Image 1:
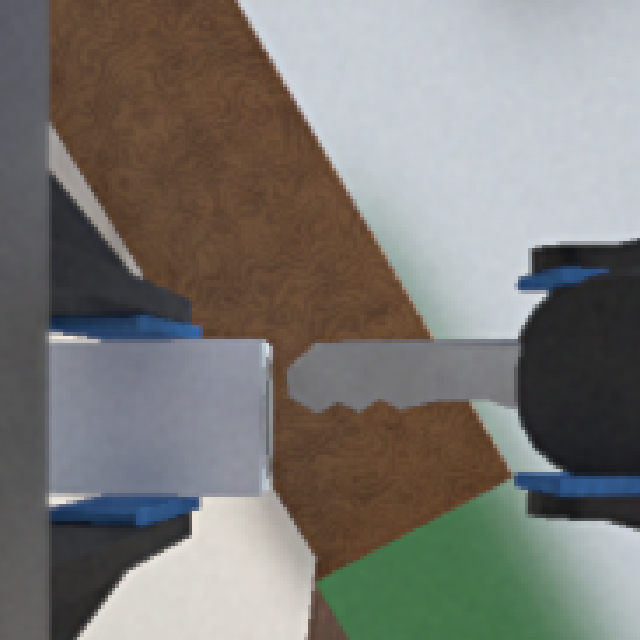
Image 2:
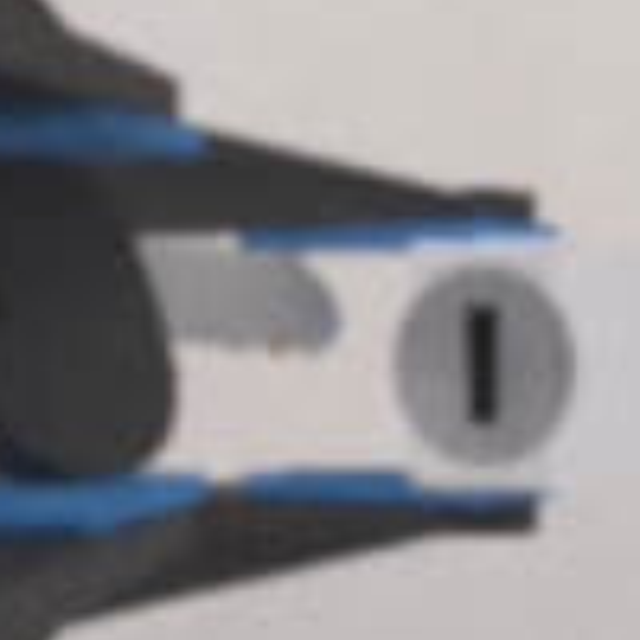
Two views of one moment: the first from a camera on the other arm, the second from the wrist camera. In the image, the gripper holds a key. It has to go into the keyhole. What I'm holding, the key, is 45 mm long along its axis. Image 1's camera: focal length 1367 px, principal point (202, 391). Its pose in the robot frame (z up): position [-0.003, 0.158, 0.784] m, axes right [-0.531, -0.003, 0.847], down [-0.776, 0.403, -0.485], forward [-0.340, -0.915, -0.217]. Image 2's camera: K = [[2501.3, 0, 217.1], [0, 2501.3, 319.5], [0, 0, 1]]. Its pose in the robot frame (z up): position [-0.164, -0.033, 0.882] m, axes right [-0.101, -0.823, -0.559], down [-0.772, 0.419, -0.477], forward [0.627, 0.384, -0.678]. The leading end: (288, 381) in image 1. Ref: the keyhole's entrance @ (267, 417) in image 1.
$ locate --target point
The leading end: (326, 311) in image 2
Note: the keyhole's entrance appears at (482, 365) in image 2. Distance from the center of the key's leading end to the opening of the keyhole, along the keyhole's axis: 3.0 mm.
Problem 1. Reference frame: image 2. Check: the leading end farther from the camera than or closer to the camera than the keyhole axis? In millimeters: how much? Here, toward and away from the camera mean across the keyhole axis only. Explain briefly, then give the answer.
Image 2: leading end at (326, 311), keyhole at (482, 365)
Image 1: leading end at (288, 381), keyhole at (267, 417)
Let g be the gap along the axis, d the offset away from image 2's camera, and s the offset downward in image 2
s ≈ -4.0 mm
In image 2 it looks 10.6 mm out along the axis: 0.44 g + 0.9 d + 0.02 s = 10.6
In image 1 it looks 2.1 mm out along the axis: 1.0 g - 0.08 d = 2.1
Solving: g = 2.9 mm, d = 10.4 mm
Answer: 10.4 mm farther

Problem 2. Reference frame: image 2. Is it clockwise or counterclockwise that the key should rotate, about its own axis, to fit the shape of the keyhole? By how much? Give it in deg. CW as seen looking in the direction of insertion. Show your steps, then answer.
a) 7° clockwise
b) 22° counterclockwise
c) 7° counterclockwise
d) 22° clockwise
Across its leading end, its midline runs from (320, 295) to (331, 326)
Matched to the keyhole, that would run from (326, 294) to (326, 328)
So it's rolled about 22° counterclockwise
Answer: d

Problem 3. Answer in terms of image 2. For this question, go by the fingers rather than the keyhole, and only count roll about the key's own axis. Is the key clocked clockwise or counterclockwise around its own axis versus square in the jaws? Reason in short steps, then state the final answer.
Across its leading end, its midline runs from (320, 295) to (331, 326)
Square in the fingers, that would run from (326, 294) to (326, 328)
So it's rolled about 23° counterclockwise
Answer: Counterclockwise

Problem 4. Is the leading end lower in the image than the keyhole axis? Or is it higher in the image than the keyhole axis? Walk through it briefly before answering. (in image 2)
Leading end at (326, 311), keyhole at (482, 365)
Gap along the axis ≈ 3.0 mm
Pushed straight in, it lands at (346, 311)
Its miss has a component of 57.6 px up in the image
Scale that way ≈ 14.42 px/mm
Offset = 57.6 / 14.42 = 4.0 mm
Answer: Higher

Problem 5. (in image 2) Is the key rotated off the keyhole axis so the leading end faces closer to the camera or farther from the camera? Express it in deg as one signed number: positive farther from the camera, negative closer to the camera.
0

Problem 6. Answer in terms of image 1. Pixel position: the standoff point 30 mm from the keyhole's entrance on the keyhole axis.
(541, 417)

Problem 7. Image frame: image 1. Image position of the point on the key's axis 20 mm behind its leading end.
(483, 378)

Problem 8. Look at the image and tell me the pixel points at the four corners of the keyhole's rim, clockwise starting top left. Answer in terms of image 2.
(465, 305), (498, 304), (499, 426), (466, 425)

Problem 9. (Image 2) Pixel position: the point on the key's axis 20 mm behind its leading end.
(167, 308)

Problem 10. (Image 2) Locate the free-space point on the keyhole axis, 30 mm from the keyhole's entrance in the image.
(255, 375)

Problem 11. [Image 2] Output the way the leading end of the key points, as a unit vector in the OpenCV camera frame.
[0.53, 0.01, 0.85]

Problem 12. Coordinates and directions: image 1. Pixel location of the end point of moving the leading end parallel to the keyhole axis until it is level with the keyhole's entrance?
(260, 381)
